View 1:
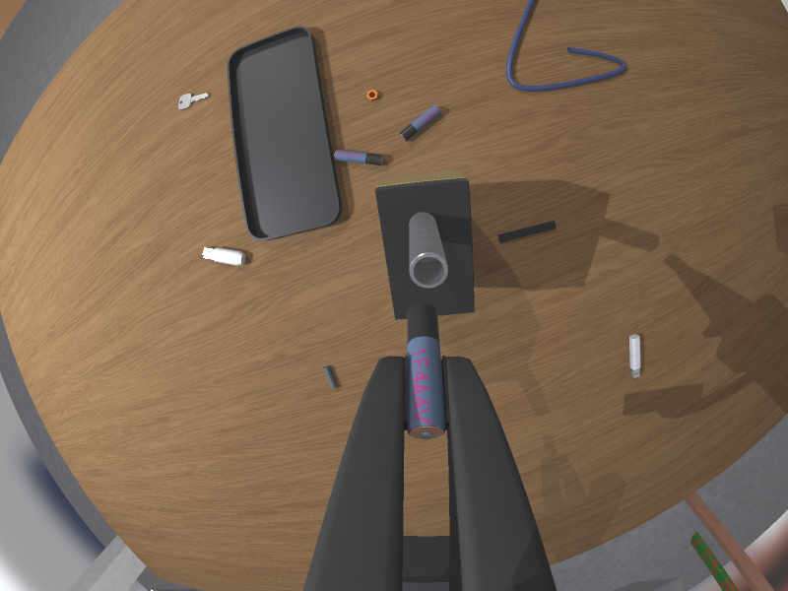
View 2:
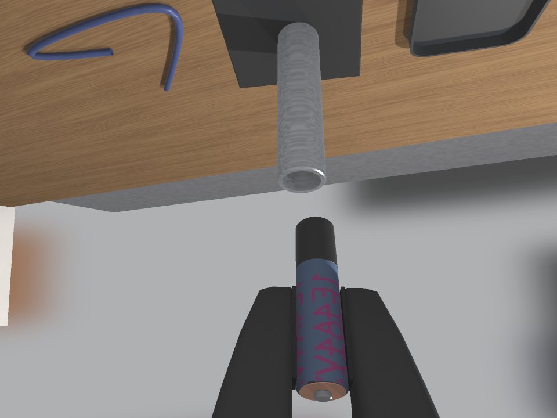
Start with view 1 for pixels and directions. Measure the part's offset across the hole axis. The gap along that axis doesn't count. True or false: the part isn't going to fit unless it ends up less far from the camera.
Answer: True

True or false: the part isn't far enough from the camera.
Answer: False

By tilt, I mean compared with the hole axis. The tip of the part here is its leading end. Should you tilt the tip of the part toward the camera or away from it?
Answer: away

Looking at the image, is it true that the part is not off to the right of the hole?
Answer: Yes

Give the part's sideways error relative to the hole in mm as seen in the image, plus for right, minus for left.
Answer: -3.8 mm
